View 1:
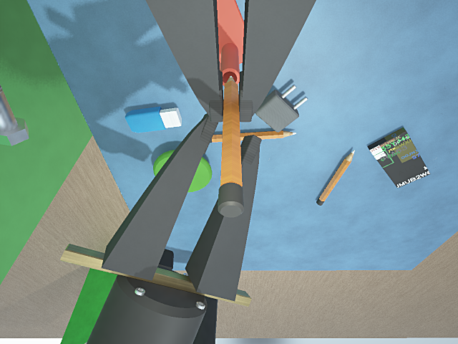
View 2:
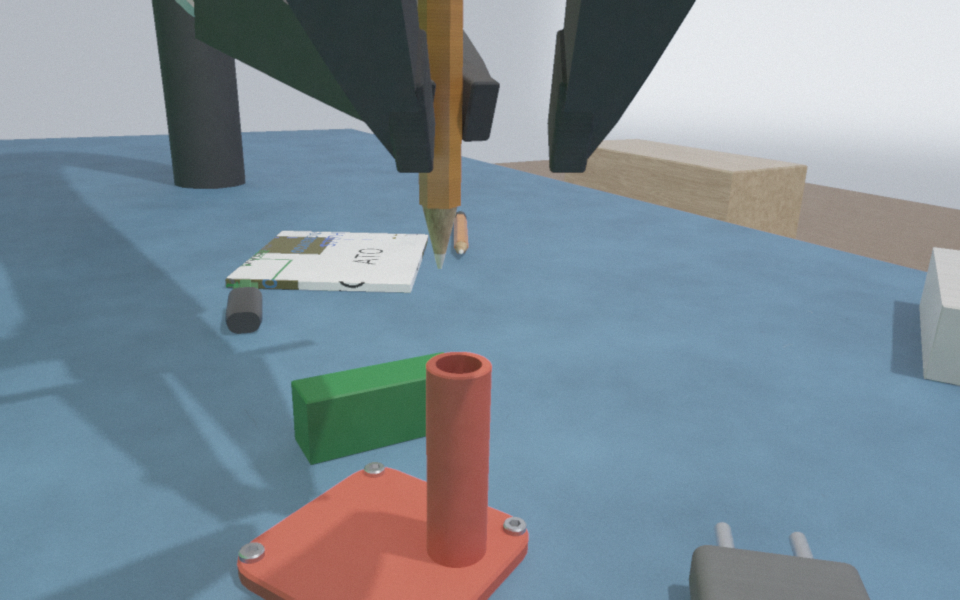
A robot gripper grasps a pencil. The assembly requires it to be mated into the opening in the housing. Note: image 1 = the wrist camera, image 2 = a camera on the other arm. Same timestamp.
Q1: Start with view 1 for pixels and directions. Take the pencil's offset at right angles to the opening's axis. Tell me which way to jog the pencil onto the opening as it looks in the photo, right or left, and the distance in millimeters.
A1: Left, 1 millimeter

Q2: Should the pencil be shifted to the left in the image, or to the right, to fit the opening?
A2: It should be shifted to the left.

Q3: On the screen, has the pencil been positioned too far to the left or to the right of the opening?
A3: It has been positioned too far to the right.

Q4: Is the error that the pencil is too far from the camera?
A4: No

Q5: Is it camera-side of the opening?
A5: Yes.

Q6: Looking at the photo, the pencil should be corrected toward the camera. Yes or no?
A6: No
